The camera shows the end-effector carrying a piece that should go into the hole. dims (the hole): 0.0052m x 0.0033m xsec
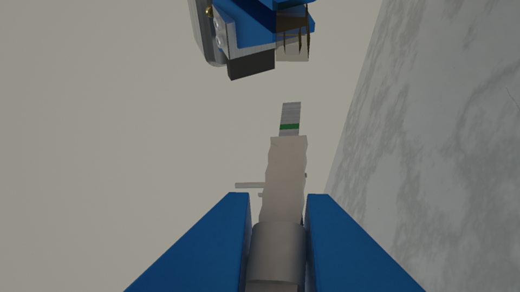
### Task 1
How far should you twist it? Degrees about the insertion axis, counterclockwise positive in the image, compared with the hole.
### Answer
-10
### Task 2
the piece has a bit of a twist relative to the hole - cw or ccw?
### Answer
ccw
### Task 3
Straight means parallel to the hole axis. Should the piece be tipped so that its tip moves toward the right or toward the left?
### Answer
Its tip should move toward the left.
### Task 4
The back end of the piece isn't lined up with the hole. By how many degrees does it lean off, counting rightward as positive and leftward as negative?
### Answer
-5°
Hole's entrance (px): x=292, y=50
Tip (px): x=292, y=106
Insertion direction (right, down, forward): [0.04, -0.75, 0.66]
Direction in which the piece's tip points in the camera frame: [0.13, -0.75, 0.65]
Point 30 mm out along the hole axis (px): x=294, y=121
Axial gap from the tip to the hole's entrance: 24.5 mm
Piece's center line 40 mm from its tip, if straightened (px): x=295, y=255
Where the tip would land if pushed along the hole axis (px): x=291, y=50
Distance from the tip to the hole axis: 0.3 mm
